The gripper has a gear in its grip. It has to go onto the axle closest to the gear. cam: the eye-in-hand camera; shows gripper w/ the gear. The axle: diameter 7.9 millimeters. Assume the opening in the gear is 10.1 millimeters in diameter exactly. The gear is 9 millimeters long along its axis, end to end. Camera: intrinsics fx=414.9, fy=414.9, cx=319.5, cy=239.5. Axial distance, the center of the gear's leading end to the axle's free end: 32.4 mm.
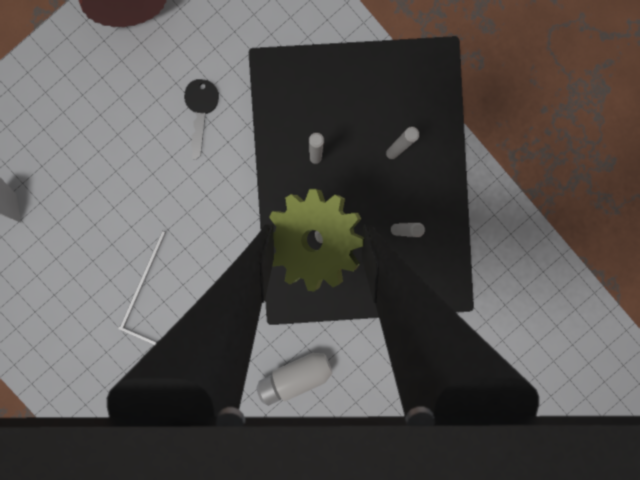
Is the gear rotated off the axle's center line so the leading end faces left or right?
right
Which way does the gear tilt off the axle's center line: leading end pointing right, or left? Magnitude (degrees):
right, 16°
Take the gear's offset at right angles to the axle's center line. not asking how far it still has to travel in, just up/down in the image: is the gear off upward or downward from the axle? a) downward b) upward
a
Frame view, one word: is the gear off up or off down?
down
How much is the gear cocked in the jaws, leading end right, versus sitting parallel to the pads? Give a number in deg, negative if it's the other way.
+16
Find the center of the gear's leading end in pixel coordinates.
[317, 239]
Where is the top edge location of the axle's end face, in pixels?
[322, 230]
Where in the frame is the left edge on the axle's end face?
[317, 236]
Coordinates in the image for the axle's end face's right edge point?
[327, 236]
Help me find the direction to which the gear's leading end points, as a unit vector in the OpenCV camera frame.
[0.26, -0.07, 0.96]
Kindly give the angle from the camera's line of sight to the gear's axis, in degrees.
16°
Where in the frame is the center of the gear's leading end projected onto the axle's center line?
[324, 237]
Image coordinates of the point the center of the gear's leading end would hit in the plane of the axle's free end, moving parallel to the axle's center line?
[316, 237]
